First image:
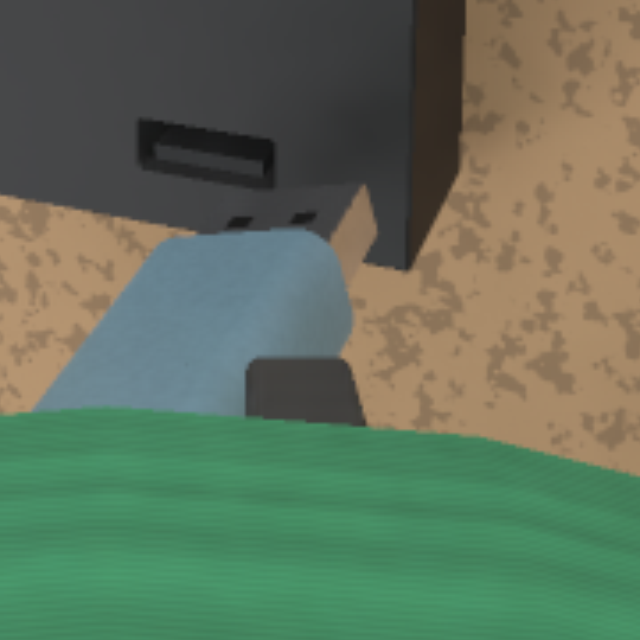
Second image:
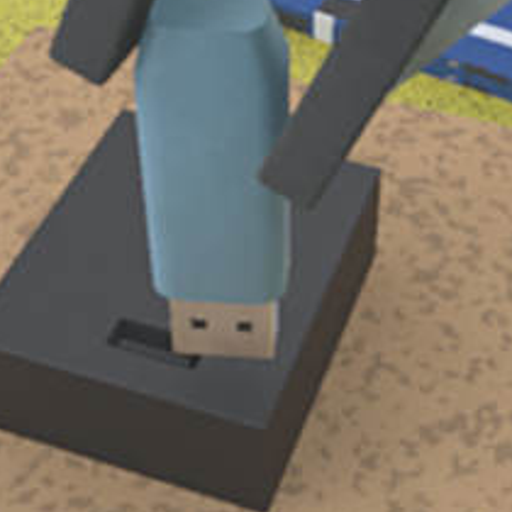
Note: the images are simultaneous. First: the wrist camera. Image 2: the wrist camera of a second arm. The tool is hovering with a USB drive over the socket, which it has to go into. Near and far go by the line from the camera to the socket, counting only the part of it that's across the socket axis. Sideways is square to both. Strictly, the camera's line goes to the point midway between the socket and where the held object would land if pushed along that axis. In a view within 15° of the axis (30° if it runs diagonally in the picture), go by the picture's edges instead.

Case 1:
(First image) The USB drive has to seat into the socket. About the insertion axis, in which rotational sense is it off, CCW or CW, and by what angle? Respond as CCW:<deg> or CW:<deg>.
CCW:15.2
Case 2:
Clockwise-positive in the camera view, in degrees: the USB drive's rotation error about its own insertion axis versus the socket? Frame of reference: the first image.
-15.2°
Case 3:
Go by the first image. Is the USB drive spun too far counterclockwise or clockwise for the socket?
Counterclockwise
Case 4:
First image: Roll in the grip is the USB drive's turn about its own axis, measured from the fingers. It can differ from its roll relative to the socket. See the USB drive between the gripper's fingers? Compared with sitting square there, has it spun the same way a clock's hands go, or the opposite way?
It has spun the opposite way to a clock's hands, by 16.6°.
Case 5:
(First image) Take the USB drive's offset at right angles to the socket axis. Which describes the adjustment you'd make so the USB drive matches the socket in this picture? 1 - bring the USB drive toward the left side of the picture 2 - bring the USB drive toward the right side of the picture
1
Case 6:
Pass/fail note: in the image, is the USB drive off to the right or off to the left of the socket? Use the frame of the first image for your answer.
Off to the right
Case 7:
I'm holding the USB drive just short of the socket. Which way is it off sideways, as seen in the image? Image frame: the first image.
Right.
